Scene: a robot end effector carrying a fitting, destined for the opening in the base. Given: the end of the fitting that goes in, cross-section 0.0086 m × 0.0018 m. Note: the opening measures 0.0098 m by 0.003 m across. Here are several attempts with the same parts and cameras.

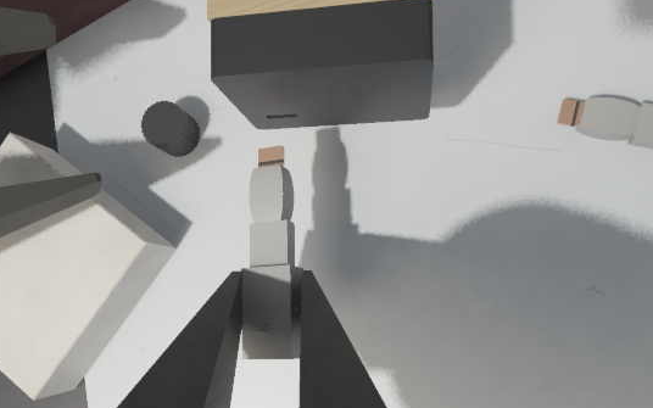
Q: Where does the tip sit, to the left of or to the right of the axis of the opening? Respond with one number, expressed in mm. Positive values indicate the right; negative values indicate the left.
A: -4

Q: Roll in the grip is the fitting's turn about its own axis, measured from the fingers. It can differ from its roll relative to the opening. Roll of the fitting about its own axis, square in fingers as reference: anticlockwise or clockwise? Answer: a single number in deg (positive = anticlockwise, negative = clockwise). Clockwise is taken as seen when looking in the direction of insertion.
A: 22.8
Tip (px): [271, 147]
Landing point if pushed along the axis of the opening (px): [271, 120]
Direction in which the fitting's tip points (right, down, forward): [-0.02, -0.99, 0.11]
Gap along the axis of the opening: 9 mm

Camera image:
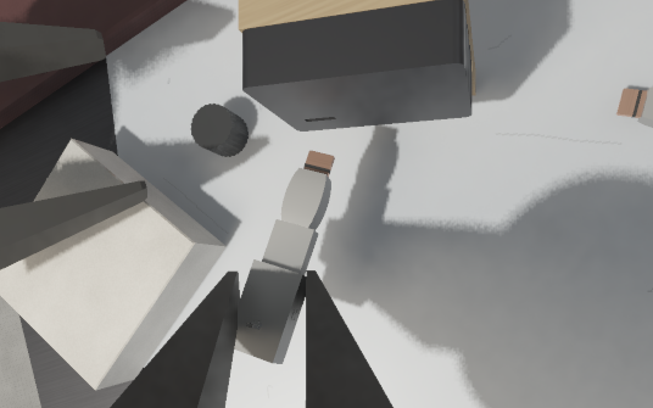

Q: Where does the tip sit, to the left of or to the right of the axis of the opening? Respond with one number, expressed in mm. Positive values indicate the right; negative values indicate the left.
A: 1

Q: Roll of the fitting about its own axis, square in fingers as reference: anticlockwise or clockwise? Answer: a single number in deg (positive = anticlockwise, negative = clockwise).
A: 16.6
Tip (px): [322, 153]
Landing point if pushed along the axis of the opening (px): [322, 121]
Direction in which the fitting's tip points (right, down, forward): [0.32, -0.94, 0.08]
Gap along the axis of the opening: 11 mm

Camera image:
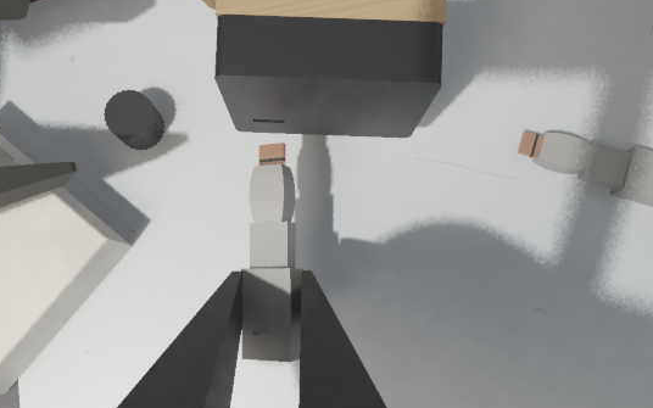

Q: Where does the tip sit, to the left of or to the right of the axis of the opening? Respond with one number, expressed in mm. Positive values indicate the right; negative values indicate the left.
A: 1

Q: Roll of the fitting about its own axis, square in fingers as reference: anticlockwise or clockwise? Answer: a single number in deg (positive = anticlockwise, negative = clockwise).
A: 23.5
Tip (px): [272, 144]
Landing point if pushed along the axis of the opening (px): [273, 124]
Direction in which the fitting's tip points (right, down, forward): [0.00, -1.00, 0.02]
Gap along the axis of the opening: 6 mm

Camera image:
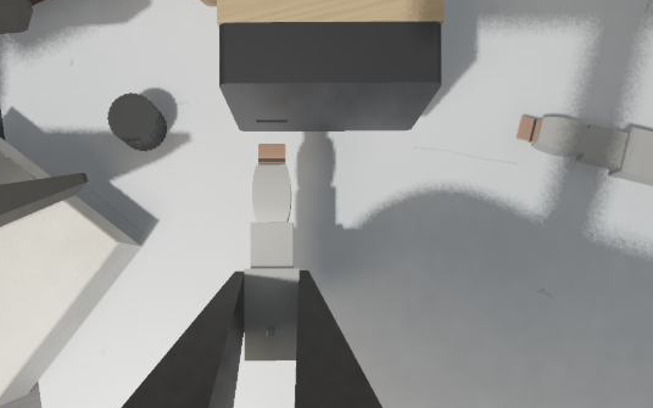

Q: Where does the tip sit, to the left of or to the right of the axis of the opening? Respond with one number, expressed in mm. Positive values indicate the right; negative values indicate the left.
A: 0

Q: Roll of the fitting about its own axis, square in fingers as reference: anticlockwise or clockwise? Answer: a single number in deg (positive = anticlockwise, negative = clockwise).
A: 0.0
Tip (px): [272, 144]
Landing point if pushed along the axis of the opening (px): [272, 121]
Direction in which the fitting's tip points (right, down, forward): [0.00, -1.00, 0.02]
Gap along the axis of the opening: 7 mm

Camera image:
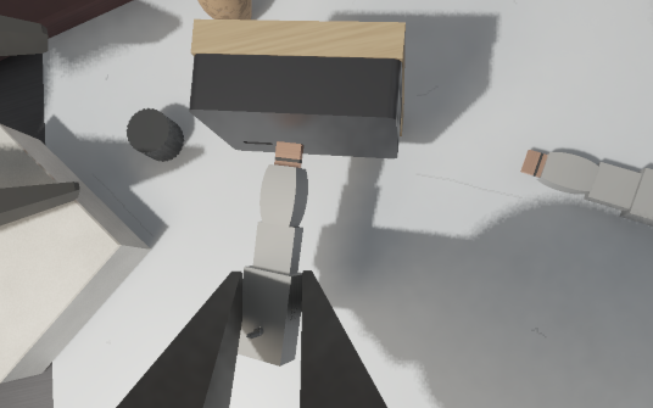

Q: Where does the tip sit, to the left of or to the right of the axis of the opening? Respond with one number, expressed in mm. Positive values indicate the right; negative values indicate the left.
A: 10

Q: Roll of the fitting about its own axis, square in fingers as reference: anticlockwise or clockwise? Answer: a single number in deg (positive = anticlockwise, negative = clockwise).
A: 26.9
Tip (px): [290, 142]
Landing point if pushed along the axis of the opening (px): [291, 132]
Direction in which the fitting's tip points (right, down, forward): [0.12, -0.98, -0.16]
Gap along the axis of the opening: 3 mm
